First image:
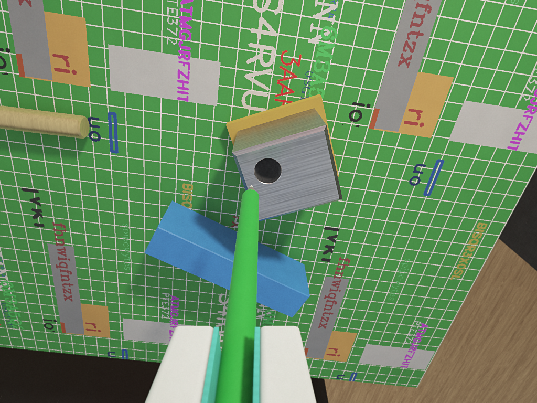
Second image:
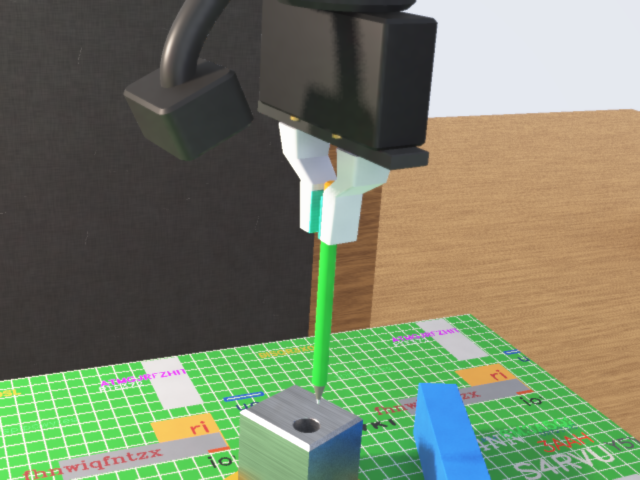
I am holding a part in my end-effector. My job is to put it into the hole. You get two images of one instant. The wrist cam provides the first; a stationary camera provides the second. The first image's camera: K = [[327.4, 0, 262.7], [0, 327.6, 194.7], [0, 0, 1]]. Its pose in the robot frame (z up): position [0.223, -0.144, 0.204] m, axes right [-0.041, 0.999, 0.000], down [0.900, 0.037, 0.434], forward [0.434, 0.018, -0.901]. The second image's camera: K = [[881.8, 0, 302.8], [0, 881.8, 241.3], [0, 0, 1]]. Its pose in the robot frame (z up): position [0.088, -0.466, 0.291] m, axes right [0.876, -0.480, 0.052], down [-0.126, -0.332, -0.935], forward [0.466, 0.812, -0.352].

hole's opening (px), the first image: (267, 171)
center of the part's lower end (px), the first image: (251, 186)
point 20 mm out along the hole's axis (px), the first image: (268, 187)
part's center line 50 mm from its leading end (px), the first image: (246, 249)
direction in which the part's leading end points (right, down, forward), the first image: [0.00, -0.43, 0.90]
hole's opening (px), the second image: (306, 425)
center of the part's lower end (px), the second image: (318, 403)
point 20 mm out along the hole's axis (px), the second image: (308, 390)
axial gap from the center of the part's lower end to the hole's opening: 16.3 mm
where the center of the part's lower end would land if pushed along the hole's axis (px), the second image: (316, 432)
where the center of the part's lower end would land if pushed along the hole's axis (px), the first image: (252, 172)
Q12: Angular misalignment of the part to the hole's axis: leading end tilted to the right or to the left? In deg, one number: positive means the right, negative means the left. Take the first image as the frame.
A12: 0
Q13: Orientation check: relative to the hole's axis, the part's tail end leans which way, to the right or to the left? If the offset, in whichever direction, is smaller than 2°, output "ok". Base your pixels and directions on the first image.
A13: ok
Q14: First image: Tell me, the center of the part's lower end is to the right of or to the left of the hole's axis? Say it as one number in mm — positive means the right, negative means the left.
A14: -7.7
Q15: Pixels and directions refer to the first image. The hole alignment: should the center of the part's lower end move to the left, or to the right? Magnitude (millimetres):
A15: right, 7.7 mm
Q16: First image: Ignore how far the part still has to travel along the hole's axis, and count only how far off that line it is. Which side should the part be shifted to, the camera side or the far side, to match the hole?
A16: The camera side, 1.1 mm.
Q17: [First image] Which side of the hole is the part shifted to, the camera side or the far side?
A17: The far side, 1.1 mm.
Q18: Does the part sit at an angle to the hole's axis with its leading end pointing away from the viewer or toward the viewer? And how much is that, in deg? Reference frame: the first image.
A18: 0°
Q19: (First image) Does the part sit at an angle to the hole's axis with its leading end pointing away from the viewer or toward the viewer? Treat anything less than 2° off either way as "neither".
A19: neither
